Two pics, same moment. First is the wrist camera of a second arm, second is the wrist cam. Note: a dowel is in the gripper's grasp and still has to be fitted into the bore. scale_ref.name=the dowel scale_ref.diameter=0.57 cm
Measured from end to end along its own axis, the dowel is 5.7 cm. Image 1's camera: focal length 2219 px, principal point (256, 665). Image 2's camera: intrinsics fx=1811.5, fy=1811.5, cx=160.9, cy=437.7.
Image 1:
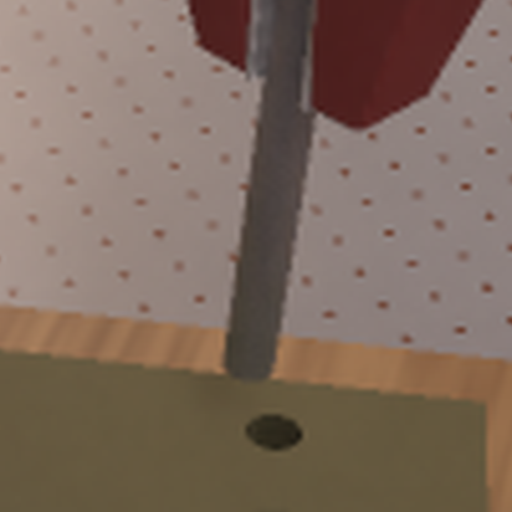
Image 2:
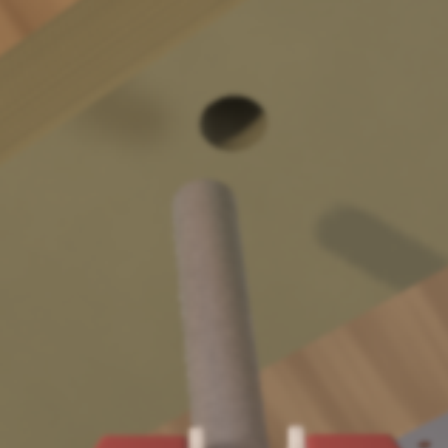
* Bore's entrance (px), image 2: (233, 123)
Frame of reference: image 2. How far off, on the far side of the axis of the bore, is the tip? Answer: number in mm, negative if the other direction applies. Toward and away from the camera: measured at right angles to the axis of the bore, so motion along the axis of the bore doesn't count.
2
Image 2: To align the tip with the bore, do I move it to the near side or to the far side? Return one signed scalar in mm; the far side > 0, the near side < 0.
-2
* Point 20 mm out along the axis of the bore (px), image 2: (240, 266)
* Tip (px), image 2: (204, 205)
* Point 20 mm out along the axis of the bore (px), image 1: (290, 284)
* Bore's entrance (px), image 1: (274, 432)
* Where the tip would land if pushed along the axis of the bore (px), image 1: (241, 429)
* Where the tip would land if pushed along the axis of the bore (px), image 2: (202, 144)
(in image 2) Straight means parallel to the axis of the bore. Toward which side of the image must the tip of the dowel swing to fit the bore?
Right
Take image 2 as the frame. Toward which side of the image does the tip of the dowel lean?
Left
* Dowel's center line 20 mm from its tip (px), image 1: (271, 213)
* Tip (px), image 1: (248, 365)
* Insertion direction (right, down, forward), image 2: [0.00, -0.72, 0.70]
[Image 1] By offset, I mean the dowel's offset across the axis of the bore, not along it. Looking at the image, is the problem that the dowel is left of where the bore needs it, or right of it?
It's left of it.
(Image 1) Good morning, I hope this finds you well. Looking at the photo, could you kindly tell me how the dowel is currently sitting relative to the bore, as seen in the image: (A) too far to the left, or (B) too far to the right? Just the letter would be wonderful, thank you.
A
